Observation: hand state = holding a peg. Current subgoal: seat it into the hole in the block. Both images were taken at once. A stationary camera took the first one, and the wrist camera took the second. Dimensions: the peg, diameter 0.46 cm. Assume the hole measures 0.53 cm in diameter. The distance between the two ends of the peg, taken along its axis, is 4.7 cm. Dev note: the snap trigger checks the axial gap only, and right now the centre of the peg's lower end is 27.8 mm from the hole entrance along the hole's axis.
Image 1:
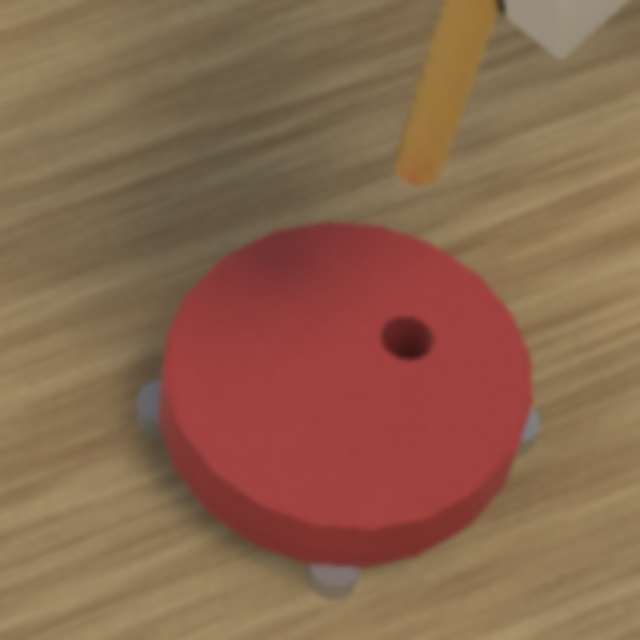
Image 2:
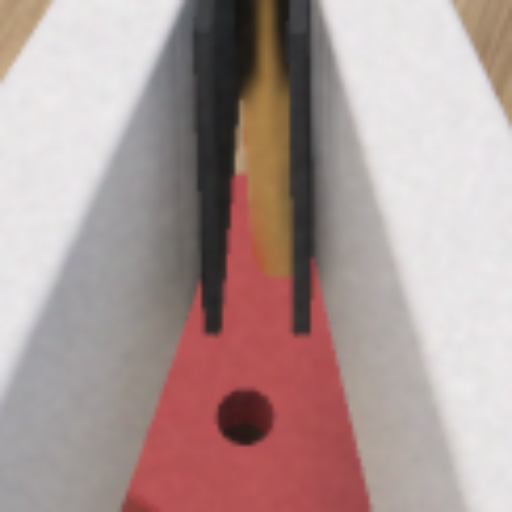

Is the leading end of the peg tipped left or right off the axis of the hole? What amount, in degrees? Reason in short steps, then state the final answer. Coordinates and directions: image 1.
Leading end at [417, 165]
20 mm back along its center line: [462, 30]
If it were straight, that would be at [451, 22]
The difference has a component of 13.1 px right
At about 11.67 px/mm, that's 13.1 / 11.67 = 1.1 mm
Its upper end leans asin(1.1 / 20) = 3° that way, so its leading end points left
Answer: 3° left
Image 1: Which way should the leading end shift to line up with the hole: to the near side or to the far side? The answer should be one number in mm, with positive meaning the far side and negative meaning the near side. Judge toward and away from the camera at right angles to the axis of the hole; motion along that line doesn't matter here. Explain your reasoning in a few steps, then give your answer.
Image 1: leading end at [417, 165], hole at [407, 338]
Image 2: leading end at [280, 251], hole at [245, 416]
Let g be the gap along the axis, d the offset away from image 1's camera, and s the offset to the right in image 1
s ≈ -2.9 mm
In image 1 it looks 15.6 mm out along the axis: 0.59 g + 0.81 d + 0.01 s = 15.6
In image 2 it looks 13.0 mm out along the axis: 0.39 g - 0.79 d - 0.47 s = 13.0
Solving: g = 27.8 mm, d = -1.0 mm
Answer: 1.0
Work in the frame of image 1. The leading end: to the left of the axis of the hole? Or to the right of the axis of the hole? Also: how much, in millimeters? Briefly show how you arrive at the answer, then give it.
Leading end at [417, 165], hole at [407, 338]
Gap along the axis ≈ 27.8 mm
Pushed straight in, it lands at [376, 338]
Its miss has a component of 29.5 px left
Scale that way ≈ 10.19 px/mm
Offset = 29.5 / 10.19 = 2.9 mm
Answer: 2.9 mm left
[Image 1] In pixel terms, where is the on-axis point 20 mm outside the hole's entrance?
[437, 216]
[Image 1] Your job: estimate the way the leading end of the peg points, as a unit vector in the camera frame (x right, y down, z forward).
[-0.10, 0.56, 0.82]
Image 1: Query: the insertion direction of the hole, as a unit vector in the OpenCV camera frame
[-0.06, 0.60, 0.80]
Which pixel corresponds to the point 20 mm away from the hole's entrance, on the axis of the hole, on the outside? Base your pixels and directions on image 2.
[251, 318]
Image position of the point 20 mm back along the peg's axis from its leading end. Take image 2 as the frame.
[273, 128]
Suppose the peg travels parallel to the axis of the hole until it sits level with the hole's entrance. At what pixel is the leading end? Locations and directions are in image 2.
[268, 393]
